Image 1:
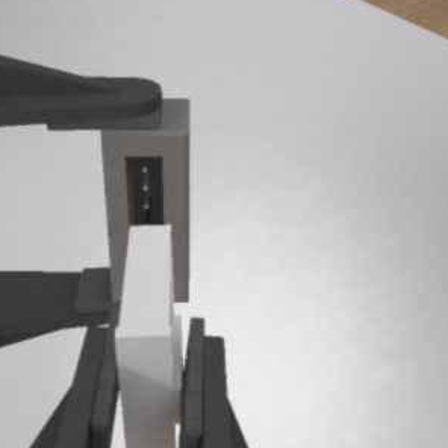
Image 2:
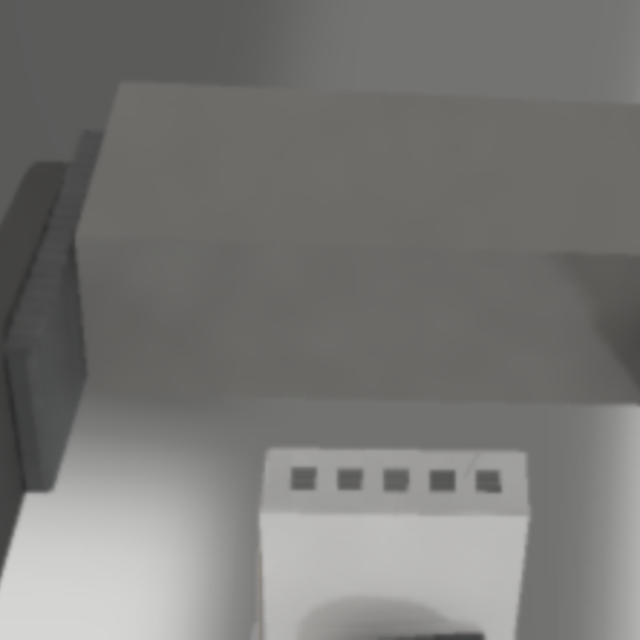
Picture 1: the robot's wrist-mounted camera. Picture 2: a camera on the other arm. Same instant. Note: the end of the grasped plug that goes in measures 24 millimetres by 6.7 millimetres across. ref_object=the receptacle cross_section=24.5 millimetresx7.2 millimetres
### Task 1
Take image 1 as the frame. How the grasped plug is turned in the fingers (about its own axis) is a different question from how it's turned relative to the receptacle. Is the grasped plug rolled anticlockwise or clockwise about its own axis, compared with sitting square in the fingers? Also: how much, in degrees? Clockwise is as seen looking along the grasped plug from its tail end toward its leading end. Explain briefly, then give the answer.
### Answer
Across its leading end, its midline runs from (134, 284) to (173, 283)
Square in the fingers, that would run from (134, 282) to (173, 285)
So it's rolled about 7° anticlockwise
Final answer: Anticlockwise, 7°

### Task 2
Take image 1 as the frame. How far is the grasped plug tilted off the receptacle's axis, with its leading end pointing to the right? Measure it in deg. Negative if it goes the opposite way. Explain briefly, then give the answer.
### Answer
Leading end at (154, 283)
20 mm back along its center line: (150, 361)
If it were straight, that would be at (146, 365)
The difference has a component of 3.0 px to the right
At about 6.68 px/mm, that's 3.0 / 6.68 = 0.4 mm
Its tail end leans asin(0.4 / 20) = 1° that way, so its leading end points to the left
Final answer: -1

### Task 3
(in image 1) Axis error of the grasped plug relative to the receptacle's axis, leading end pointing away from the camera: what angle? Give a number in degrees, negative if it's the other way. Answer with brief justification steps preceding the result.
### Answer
Leading end at (154, 283)
20 mm back along its center line: (150, 361)
If it were straight, that would be at (146, 365)
The difference has a component of 4.1 px nearer to the camera
At about 4.92 px/mm, that's 4.1 / 4.92 = 0.8 mm
Its tail end leans asin(0.8 / 20) = 2° that way, so its leading end points further from the camera
Final answer: 2

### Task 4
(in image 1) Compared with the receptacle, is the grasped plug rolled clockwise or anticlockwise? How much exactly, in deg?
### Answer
Anticlockwise, 1°

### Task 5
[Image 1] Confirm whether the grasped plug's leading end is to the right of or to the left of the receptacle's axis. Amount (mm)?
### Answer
Right, 3.0 mm

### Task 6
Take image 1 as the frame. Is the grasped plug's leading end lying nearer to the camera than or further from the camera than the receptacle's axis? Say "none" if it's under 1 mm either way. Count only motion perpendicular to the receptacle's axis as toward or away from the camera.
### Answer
none

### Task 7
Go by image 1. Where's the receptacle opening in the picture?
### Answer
(145, 210)

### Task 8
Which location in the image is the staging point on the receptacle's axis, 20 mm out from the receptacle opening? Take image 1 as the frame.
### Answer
(138, 269)

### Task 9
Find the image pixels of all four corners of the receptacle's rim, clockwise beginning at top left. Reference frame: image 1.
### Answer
(124, 156), (162, 156), (164, 259), (130, 259)

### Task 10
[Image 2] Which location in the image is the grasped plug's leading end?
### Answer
(396, 479)

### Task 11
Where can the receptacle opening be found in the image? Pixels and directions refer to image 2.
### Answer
(420, 325)

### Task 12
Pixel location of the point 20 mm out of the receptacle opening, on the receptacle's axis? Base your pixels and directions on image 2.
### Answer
(405, 484)

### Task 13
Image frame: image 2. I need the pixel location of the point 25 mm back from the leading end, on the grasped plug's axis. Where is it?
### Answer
(391, 631)

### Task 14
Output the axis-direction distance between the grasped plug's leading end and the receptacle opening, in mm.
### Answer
23.4 mm

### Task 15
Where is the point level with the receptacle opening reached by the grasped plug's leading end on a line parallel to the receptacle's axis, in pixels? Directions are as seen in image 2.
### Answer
(412, 297)

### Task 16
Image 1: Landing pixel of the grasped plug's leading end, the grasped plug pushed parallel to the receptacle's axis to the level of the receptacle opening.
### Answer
(160, 213)
